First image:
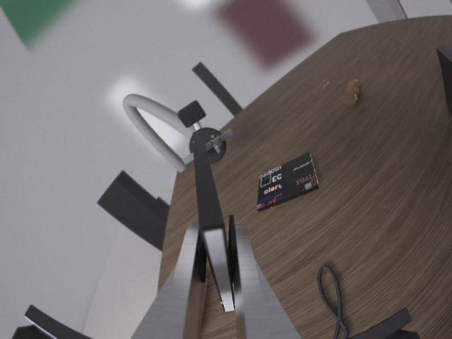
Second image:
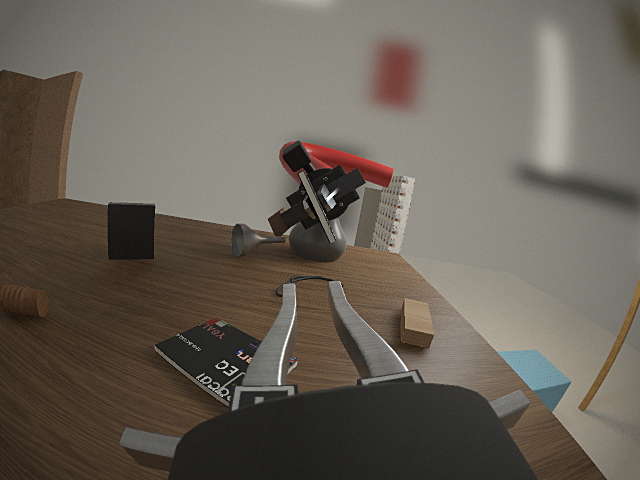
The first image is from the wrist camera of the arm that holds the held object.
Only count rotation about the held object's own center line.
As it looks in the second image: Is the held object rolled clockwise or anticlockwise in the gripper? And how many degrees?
6° clockwise
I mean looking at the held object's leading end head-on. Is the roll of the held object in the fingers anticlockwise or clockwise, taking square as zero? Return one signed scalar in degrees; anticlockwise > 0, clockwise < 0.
-6
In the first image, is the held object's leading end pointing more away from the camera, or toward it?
away
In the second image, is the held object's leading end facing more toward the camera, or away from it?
toward
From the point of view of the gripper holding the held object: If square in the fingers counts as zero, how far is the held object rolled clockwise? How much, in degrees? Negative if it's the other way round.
-6
